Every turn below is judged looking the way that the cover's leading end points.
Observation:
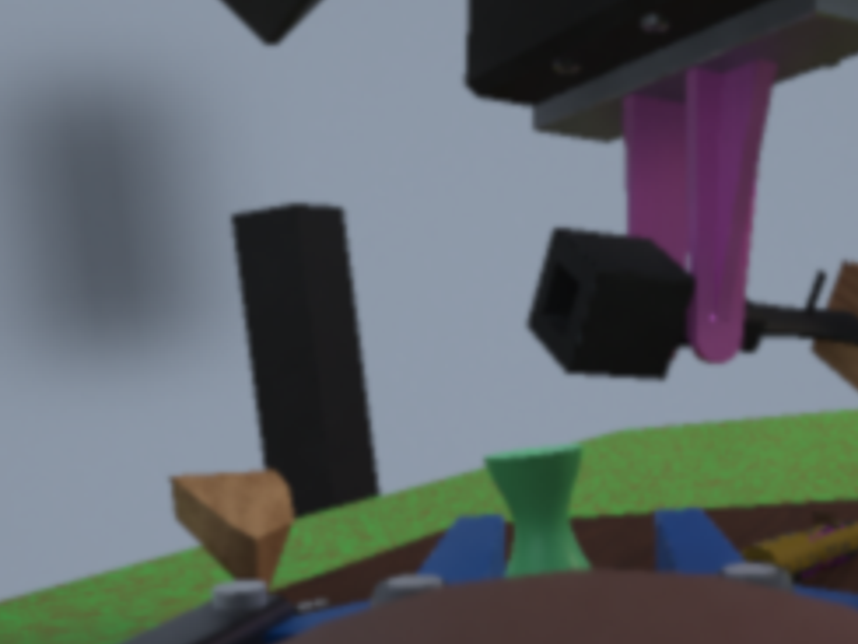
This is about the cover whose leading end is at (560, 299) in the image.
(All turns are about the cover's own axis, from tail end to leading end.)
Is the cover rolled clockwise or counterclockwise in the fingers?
counterclockwise
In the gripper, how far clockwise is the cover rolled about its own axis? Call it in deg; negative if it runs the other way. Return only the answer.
-29
